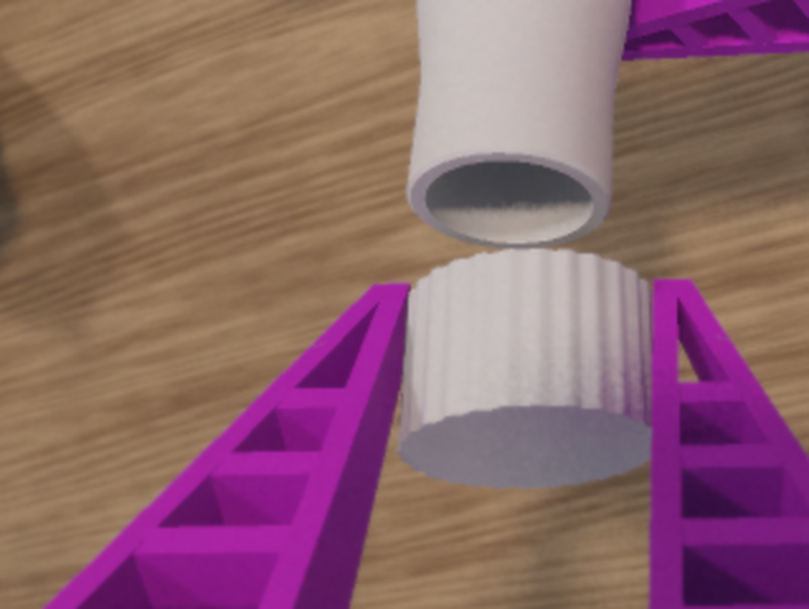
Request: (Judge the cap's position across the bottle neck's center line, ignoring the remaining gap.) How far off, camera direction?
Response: 5 mm too far from the camera.
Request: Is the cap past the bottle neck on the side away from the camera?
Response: Yes
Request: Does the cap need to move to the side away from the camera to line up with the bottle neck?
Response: No
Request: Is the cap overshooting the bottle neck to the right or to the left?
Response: right
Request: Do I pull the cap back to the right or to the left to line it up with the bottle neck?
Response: left
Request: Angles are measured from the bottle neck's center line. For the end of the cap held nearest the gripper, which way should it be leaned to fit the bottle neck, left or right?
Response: left
